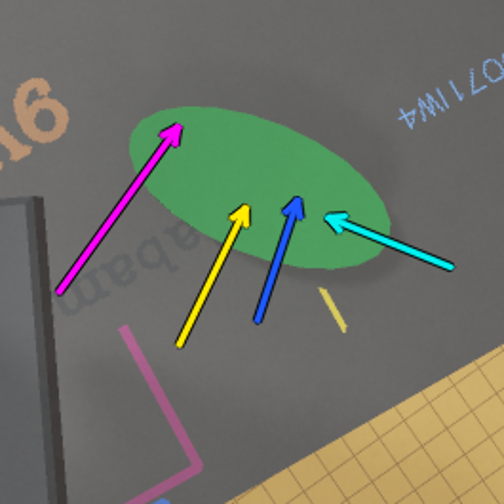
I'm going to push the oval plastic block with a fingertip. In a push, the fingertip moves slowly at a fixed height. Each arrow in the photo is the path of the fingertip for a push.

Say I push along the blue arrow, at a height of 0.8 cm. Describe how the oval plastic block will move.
It slides, and turns counterclockwise by about 30° (seen from above).
